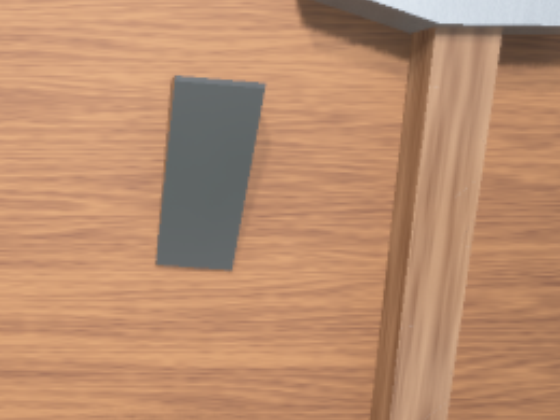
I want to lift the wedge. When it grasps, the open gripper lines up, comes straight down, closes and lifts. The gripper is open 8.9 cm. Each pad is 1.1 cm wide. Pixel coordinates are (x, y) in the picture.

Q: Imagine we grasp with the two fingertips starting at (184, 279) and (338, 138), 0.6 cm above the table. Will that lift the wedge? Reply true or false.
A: false
